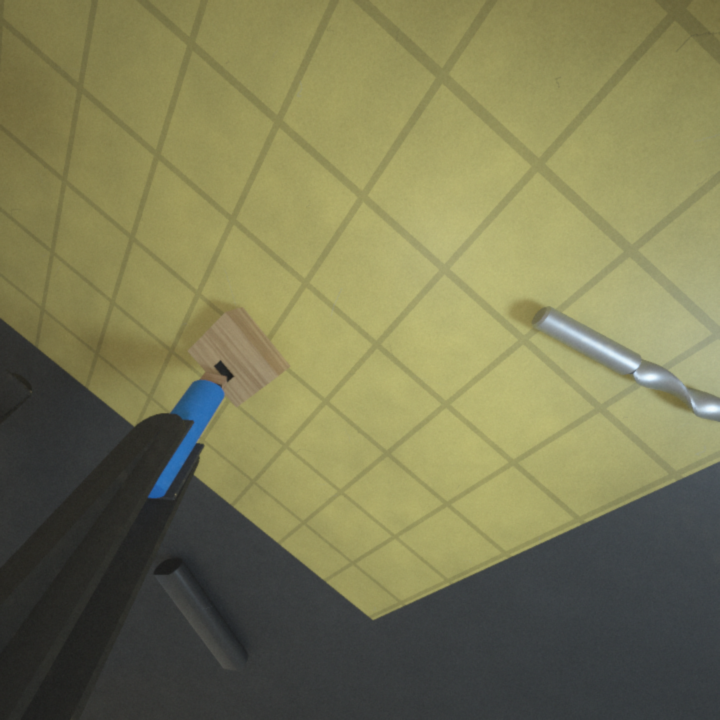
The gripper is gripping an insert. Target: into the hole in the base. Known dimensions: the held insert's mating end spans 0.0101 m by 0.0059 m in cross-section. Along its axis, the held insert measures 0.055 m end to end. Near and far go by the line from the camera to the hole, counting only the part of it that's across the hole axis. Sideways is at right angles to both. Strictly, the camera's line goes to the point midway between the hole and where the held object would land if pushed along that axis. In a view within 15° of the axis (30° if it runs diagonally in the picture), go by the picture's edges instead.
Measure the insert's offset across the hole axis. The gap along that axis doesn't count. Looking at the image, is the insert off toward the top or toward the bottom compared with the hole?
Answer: It's off toward the bottom of the image.
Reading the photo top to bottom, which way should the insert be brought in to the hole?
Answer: Toward the top
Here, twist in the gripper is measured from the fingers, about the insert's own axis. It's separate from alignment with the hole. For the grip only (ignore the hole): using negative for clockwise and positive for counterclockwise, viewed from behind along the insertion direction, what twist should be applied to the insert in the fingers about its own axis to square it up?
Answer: 12°
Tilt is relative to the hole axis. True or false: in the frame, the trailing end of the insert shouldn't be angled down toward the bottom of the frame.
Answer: True
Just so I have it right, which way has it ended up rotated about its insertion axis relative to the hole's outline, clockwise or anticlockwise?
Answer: Anticlockwise
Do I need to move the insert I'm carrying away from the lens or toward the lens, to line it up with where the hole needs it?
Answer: I need to move it toward the lens.
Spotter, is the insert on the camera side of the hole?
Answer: No
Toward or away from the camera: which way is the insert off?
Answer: Away from the camera
